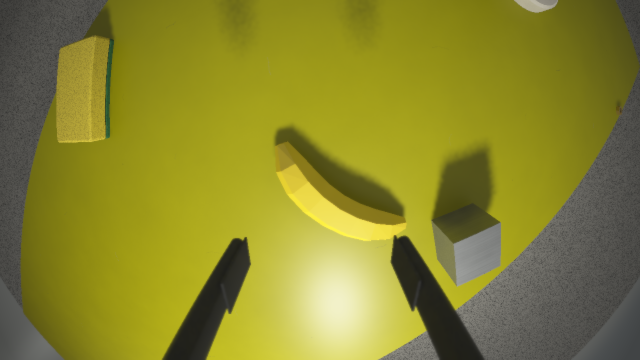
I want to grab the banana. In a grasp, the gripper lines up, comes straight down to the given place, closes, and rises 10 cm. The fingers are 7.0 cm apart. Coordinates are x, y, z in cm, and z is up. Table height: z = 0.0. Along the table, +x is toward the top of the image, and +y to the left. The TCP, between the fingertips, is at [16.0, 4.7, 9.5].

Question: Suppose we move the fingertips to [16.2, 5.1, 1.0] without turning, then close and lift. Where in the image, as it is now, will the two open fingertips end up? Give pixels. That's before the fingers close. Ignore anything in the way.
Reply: [270, 193] and [359, 192]

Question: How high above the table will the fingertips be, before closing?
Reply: 1.0 cm

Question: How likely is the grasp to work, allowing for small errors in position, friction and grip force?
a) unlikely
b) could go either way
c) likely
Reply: c
